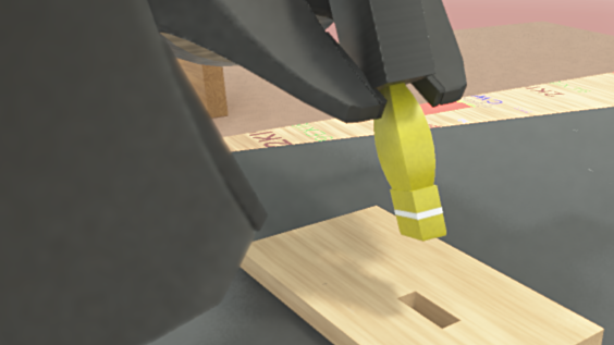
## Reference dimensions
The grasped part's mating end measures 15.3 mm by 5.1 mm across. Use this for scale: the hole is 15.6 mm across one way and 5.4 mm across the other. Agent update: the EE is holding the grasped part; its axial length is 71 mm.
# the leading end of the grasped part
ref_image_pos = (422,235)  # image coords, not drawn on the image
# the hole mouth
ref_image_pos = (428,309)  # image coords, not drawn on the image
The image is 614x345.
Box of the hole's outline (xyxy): [396, 290, 461, 329]
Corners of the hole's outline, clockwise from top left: (396,298), (415,290), (461,320), (442,329)
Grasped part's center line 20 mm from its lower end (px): (401,138)
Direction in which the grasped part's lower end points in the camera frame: [0.21, 0.96, 0.20]
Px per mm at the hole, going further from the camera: 2.4
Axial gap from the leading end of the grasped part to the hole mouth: 17.6 mm
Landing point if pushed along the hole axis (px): (421,308)
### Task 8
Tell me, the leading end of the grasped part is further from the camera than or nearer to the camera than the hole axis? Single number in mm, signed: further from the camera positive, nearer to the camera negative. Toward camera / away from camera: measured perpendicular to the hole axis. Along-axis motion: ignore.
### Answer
+0.3
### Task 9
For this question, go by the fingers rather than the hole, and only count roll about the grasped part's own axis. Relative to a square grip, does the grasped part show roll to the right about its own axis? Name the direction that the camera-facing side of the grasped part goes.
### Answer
No
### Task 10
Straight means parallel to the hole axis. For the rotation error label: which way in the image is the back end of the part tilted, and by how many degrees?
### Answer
Left, 13.5°
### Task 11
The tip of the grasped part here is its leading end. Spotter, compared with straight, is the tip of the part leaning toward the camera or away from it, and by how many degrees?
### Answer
Toward the camera, 16.1°
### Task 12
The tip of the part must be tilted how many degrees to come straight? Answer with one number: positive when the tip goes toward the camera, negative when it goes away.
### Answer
-16.1°
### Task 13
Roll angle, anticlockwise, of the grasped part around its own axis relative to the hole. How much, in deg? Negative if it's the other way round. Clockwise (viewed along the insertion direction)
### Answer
-18.6
